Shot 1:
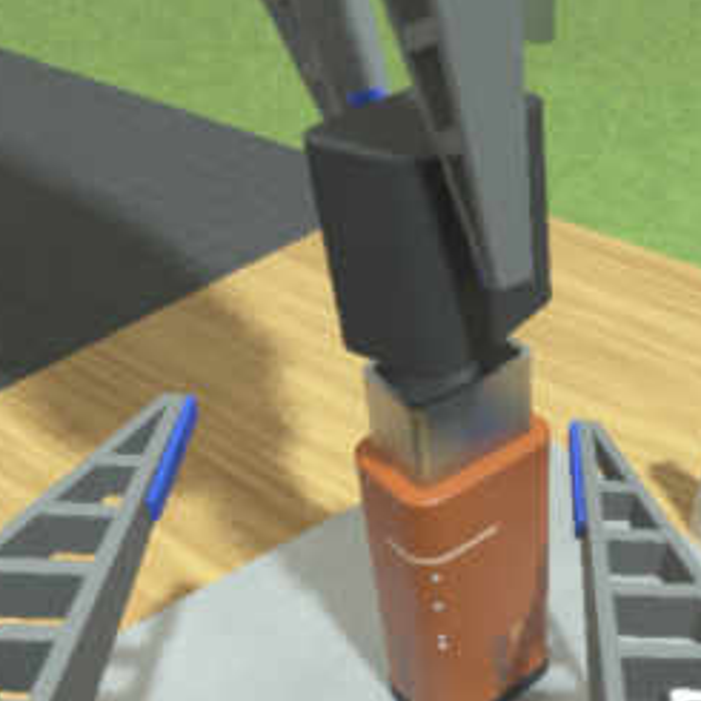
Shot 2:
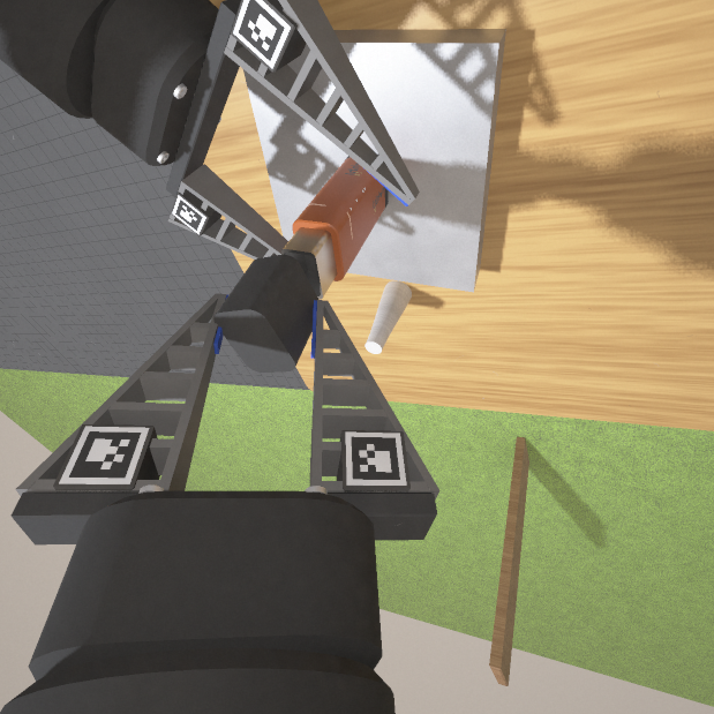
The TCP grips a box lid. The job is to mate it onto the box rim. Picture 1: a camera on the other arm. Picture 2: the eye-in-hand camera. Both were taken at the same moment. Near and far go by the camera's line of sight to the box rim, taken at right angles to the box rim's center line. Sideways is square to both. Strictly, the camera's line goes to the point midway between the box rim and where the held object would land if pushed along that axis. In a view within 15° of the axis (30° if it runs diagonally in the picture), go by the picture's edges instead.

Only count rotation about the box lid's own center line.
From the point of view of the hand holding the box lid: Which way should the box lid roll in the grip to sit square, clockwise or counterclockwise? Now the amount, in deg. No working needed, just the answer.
Clockwise, 29°

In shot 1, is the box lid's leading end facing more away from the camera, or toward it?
Away

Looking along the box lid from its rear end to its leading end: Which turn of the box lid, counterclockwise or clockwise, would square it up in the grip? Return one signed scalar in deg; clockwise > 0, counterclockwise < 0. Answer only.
29
